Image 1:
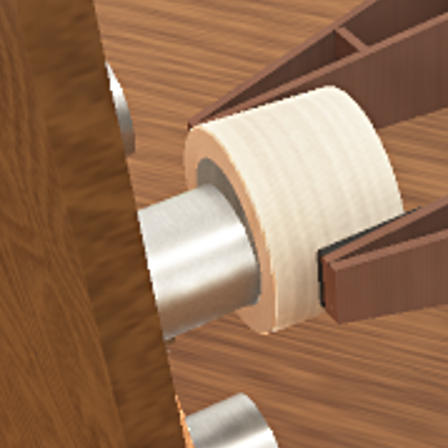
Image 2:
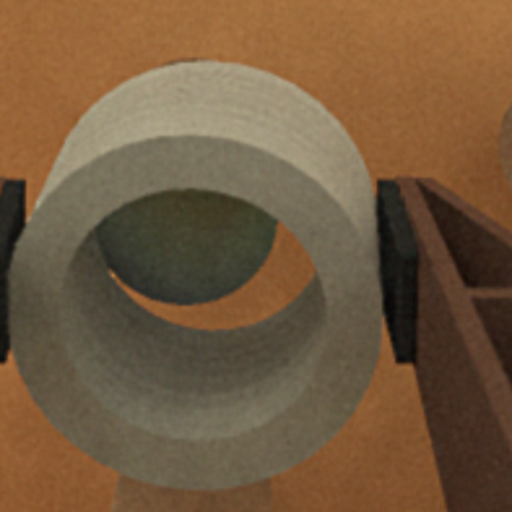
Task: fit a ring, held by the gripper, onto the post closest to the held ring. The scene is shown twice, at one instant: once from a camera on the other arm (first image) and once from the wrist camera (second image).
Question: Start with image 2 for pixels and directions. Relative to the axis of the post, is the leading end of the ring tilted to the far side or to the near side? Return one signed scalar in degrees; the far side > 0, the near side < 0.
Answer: -3
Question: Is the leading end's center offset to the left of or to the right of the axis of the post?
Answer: Right
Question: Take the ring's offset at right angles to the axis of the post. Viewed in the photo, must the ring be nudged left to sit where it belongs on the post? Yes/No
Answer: Yes
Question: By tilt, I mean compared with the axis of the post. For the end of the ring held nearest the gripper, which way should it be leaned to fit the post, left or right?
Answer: right
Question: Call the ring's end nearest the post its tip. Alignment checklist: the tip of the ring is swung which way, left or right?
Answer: right
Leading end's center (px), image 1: (228, 232)
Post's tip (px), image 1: (230, 244)
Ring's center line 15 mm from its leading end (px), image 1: (323, 200)
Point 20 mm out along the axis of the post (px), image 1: (354, 193)
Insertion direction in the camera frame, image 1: [-0.84, 0.40, -0.36]
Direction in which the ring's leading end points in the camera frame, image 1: [-0.86, 0.34, -0.37]
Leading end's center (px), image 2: (210, 220)
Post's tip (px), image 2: (183, 215)
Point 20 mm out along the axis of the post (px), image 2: (171, 297)
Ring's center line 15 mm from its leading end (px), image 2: (197, 288)
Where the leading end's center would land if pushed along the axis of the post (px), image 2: (210, 216)
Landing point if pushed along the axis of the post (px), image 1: (222, 234)
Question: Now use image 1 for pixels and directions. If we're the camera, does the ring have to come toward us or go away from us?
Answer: toward us
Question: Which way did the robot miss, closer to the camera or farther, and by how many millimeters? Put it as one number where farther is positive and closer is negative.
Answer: +2.0 mm
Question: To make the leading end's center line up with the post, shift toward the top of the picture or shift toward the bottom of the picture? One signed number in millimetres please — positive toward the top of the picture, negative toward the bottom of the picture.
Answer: -1.6
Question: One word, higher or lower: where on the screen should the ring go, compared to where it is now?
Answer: lower
